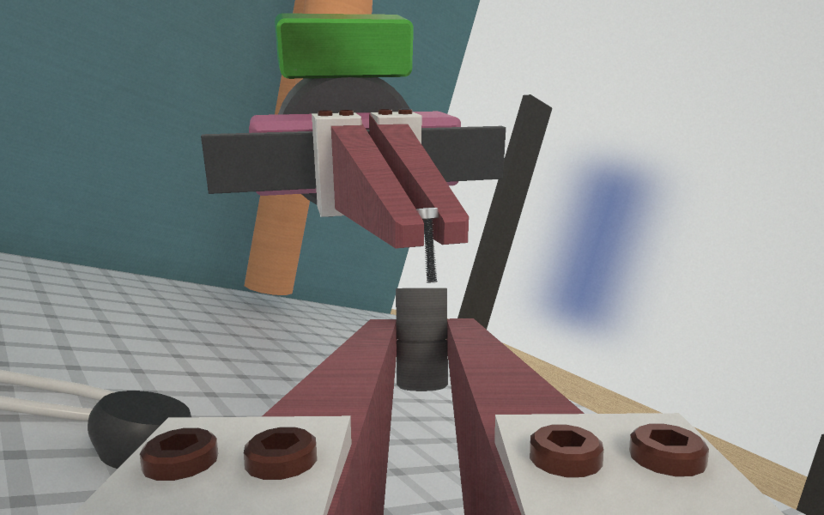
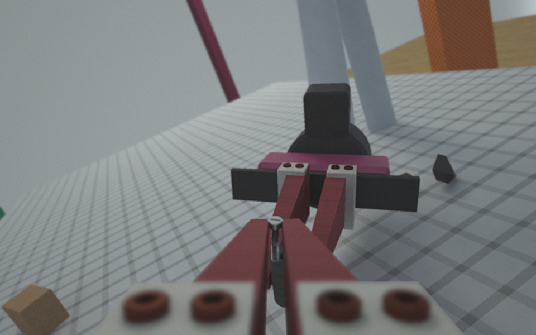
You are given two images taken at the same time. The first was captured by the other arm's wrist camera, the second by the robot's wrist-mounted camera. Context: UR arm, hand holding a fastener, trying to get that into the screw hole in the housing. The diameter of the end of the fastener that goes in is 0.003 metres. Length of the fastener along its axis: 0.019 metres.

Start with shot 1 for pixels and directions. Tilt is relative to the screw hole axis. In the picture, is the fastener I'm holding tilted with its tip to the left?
No
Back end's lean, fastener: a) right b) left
b
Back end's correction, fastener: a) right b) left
a
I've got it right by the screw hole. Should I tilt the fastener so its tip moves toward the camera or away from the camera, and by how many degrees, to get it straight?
Tip toward the camera, 5°
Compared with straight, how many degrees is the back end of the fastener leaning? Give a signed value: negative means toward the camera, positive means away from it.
-5°
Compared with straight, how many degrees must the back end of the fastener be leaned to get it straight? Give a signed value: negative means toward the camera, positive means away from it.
+5°
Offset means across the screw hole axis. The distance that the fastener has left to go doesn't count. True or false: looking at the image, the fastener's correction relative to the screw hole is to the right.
False
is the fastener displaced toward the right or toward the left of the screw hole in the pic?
toward the right
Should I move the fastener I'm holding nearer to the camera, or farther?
I should move it nearer.
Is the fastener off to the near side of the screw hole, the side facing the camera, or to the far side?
far
